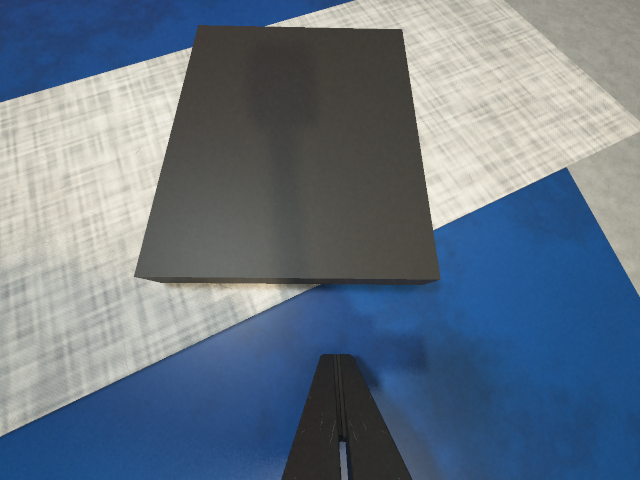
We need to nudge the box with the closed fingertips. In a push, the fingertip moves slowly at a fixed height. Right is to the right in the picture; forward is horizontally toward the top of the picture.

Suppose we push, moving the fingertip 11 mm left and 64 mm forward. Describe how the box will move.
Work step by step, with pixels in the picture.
The push goes from (336, 356) to (314, 234).
In the picture, it goes mostly up.
The center of mass is at (297, 139).
The push's line passes through the center of mass.
Pushing up, through the center of mass, slides it with almost no turn.
Answer: It slides along with almost no turn.

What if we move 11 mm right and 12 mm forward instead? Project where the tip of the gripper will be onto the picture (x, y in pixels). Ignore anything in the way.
(356, 331)

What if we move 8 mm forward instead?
(335, 338)

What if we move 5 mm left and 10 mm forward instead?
(325, 335)
